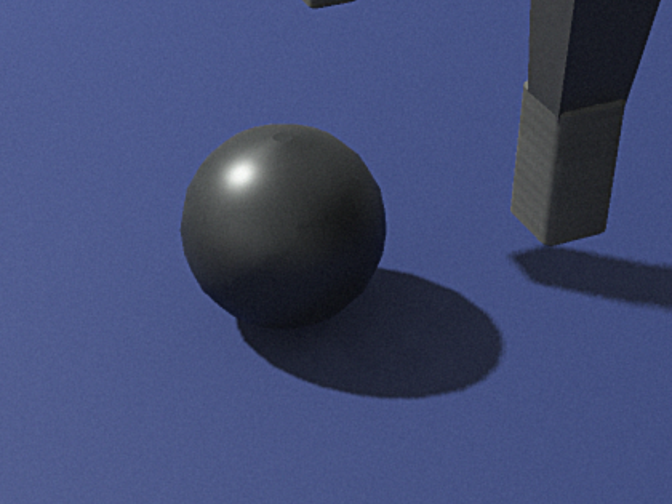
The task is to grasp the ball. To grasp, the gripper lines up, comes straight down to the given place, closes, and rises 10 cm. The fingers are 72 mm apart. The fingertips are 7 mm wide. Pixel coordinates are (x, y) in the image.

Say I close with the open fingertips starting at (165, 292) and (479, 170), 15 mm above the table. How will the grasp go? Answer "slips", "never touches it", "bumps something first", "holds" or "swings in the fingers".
holds
